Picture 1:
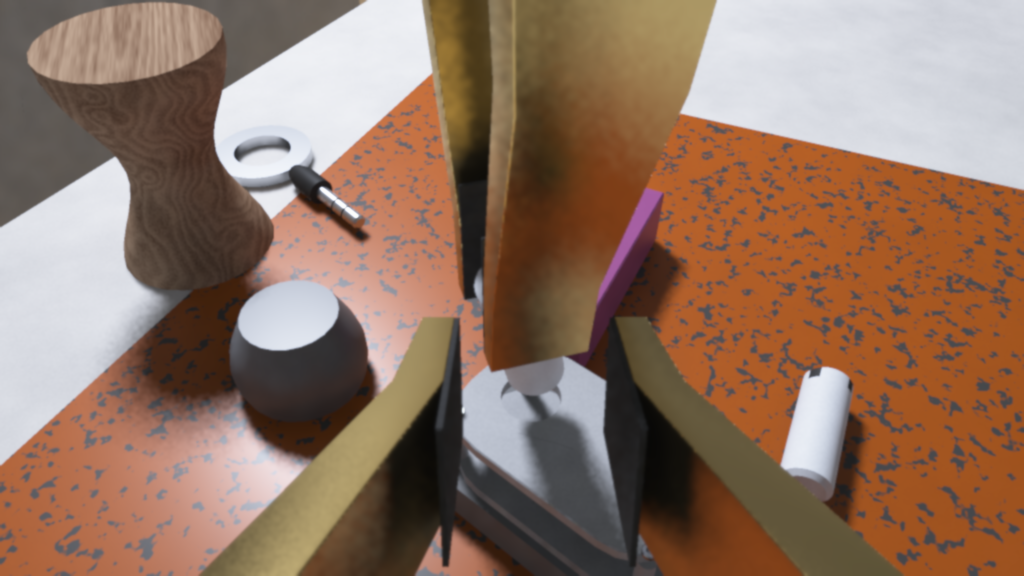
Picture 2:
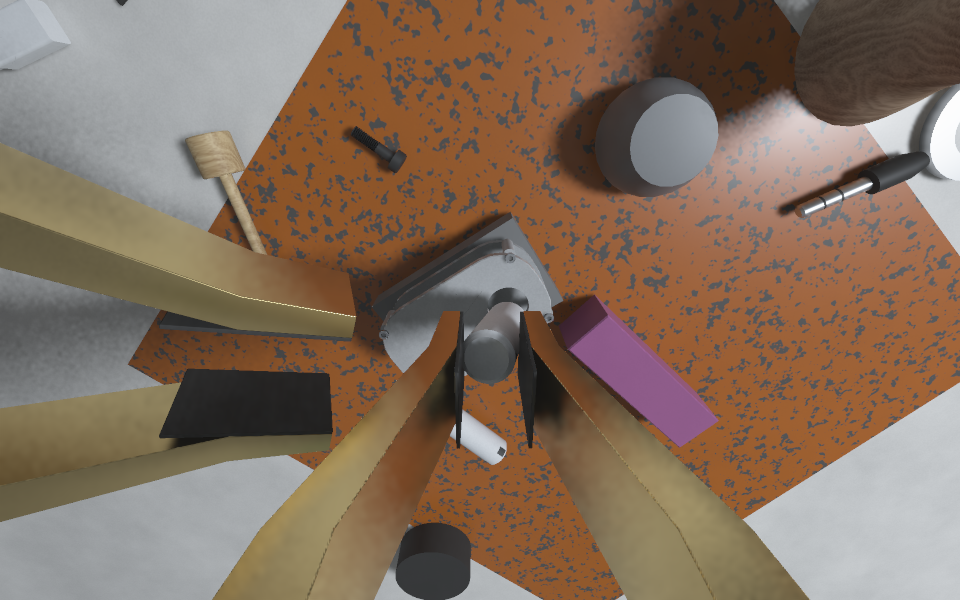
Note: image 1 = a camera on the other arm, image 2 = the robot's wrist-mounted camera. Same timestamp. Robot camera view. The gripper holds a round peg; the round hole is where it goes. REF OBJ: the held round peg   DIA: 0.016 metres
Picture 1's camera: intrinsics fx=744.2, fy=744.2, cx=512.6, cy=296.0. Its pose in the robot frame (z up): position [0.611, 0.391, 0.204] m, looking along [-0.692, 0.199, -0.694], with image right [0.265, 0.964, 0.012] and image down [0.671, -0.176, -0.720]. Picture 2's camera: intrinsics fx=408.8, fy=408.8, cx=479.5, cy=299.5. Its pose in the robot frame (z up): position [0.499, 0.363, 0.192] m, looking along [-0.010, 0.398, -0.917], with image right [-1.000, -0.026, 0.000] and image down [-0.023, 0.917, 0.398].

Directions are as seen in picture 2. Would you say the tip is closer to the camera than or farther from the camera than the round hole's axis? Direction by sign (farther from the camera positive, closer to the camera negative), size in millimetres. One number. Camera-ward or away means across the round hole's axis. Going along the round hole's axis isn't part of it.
0.4
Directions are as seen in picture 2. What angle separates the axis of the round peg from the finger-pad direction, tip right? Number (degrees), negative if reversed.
11
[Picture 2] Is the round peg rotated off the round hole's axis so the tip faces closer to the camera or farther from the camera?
Farther
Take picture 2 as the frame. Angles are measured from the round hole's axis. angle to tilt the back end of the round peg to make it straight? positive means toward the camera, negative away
-15°
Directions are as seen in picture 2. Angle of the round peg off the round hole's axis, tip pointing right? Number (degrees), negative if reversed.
9
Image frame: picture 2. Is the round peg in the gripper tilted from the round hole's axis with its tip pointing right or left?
Right
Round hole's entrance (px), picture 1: (531, 396)
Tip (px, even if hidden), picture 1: (535, 370)
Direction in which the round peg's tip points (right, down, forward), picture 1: [0.15, 0.52, 0.84]
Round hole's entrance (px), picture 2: (508, 306)
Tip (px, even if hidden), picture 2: (507, 321)
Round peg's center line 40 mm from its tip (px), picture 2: (490, 351)
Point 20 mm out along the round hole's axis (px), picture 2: (511, 329)
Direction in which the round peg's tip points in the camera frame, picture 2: [0.19, -0.17, 0.97]
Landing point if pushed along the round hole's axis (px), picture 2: (505, 308)
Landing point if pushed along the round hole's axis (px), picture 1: (534, 398)
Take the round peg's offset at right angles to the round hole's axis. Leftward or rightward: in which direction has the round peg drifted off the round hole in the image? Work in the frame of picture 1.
Rightward
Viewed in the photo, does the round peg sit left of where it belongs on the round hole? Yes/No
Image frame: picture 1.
No
